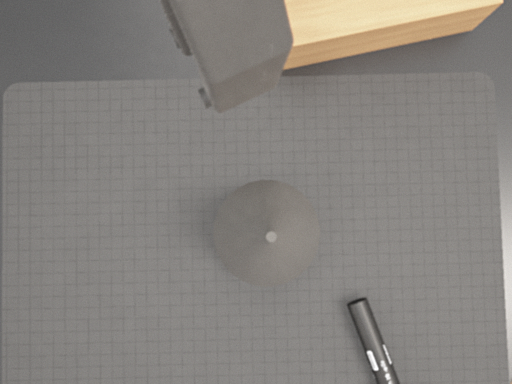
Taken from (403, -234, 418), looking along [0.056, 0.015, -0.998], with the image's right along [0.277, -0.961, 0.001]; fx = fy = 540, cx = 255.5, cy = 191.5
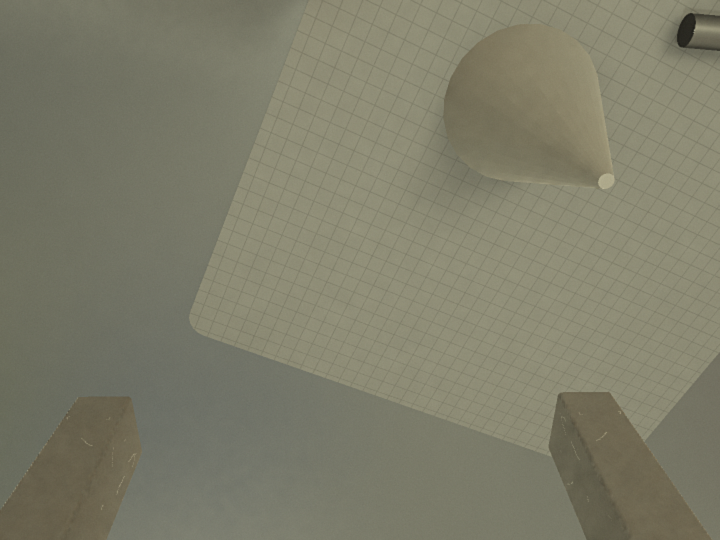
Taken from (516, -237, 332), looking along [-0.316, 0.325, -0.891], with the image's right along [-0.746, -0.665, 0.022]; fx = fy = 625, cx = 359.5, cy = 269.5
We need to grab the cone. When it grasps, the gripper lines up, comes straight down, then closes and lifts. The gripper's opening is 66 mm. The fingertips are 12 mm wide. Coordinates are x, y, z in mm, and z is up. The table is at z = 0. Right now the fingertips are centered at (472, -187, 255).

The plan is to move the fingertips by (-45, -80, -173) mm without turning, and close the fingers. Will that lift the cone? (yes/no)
no
